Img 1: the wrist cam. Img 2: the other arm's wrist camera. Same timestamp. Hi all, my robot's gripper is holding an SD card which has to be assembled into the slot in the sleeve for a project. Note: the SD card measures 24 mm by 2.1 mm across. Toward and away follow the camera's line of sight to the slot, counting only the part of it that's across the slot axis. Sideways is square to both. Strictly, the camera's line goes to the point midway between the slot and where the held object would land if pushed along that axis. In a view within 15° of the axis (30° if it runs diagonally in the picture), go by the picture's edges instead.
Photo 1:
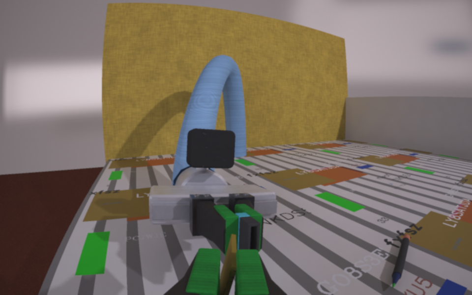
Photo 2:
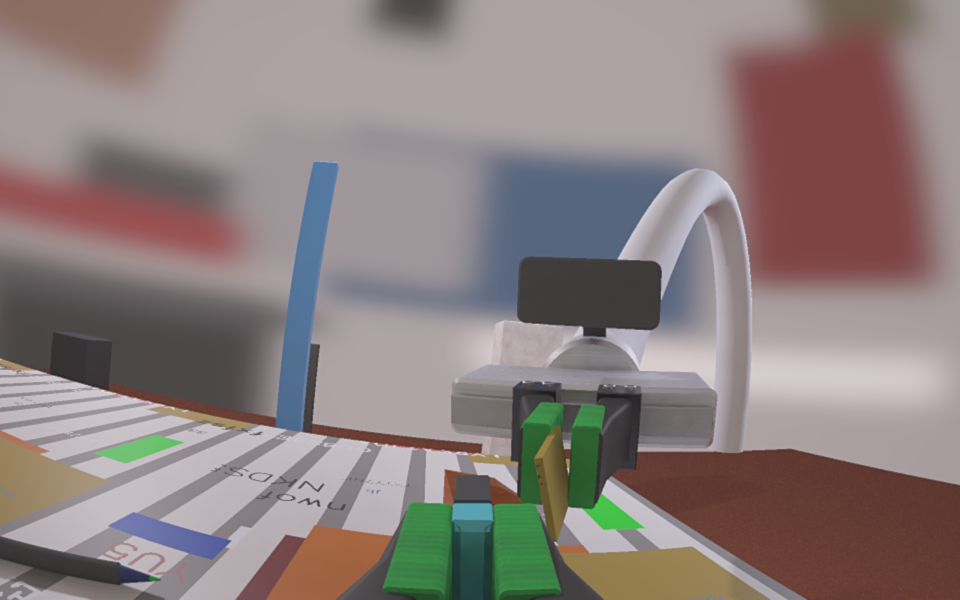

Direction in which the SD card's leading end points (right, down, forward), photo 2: [-0.30, 0.00, -0.95]
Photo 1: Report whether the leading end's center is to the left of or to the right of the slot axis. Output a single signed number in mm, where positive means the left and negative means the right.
13.0
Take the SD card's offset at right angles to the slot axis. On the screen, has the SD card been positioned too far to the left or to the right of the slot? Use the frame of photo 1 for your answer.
It has been positioned too far to the left.
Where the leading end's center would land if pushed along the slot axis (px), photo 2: (552, 520)
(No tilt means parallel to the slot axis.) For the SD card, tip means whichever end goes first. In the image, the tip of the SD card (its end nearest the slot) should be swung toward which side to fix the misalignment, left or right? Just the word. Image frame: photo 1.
left
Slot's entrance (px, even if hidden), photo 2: (472, 531)
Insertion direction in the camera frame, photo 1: [-0.33, -0.01, 0.95]
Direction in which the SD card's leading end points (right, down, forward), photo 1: [-0.02, -0.01, 1.00]
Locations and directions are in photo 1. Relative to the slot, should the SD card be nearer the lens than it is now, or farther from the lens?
Farther
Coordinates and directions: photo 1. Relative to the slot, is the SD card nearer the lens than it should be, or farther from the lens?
Nearer
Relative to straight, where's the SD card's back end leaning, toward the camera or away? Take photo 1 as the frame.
It's leaning toward the camera.
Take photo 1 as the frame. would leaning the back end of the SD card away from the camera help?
yes
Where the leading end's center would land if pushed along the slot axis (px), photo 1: (222, 246)
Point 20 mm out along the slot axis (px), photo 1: (269, 262)
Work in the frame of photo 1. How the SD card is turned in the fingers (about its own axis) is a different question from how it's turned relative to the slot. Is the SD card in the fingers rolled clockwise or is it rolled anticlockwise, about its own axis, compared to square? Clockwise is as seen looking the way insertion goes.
Clockwise
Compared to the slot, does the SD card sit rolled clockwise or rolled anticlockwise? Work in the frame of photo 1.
Clockwise
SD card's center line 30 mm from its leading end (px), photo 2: (562, 463)
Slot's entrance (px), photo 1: (253, 247)
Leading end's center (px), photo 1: (227, 255)
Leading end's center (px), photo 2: (546, 501)
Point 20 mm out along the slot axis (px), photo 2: (472, 496)
